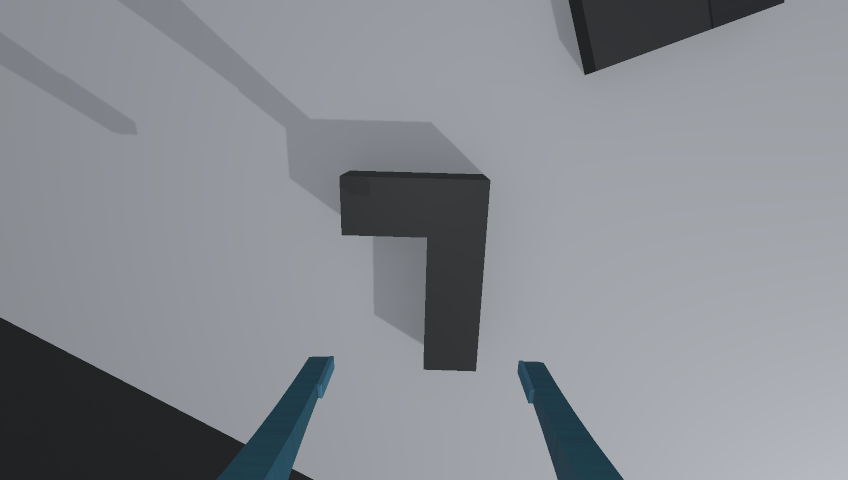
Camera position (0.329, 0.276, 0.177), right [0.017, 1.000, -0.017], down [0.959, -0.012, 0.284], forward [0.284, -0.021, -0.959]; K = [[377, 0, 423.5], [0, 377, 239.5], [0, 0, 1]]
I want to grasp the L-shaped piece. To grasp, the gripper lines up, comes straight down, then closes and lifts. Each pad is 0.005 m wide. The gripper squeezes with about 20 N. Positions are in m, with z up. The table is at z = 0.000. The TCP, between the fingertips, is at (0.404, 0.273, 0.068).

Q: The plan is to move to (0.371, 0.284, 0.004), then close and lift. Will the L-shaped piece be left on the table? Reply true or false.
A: true

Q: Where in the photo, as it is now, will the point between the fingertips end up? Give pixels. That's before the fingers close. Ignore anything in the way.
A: (449, 222)

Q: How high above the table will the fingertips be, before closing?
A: 0.004 m

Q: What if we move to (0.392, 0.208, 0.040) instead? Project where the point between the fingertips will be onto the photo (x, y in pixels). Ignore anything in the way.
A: (262, 297)

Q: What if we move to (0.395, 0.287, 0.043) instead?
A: (461, 303)

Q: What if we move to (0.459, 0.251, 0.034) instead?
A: (381, 422)

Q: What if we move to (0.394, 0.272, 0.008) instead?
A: (423, 271)

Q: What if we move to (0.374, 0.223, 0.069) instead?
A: (261, 284)

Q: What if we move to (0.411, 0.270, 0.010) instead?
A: (420, 305)

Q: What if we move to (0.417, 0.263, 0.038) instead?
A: (401, 348)
